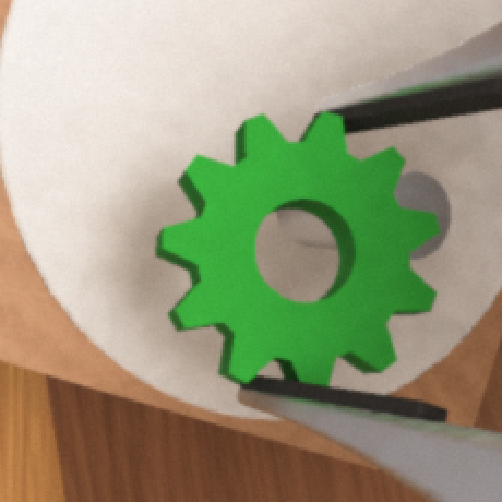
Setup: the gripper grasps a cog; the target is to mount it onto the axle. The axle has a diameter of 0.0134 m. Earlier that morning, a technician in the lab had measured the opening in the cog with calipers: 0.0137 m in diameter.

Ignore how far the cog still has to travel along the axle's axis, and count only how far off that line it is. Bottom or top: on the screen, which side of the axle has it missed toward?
bottom
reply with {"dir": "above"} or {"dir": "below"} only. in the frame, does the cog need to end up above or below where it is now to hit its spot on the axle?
{"dir": "above"}
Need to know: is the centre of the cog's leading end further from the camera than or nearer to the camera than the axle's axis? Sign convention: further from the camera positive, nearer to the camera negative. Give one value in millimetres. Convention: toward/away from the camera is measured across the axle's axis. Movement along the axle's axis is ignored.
-23.5
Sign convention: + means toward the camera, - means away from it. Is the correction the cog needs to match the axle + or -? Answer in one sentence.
The correction is -.
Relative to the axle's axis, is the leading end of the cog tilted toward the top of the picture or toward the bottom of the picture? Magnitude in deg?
9 deg down
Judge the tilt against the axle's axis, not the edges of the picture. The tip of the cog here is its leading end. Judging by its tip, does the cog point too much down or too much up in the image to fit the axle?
down
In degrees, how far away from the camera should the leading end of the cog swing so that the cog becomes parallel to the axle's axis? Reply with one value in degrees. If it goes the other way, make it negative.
-14
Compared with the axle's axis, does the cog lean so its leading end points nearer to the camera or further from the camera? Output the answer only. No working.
Further
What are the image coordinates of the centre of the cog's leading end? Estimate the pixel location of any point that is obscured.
(291, 257)
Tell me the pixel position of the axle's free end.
(414, 215)
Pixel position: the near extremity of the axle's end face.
(377, 211)
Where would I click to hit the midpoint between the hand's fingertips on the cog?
(289, 251)
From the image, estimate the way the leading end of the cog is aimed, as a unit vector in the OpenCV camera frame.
[-0.04, 0.12, 0.99]
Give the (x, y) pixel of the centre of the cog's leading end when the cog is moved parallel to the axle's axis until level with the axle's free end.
(271, 254)
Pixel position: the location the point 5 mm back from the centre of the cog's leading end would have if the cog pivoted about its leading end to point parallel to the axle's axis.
(307, 260)
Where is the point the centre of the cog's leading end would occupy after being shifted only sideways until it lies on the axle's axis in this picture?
(438, 217)
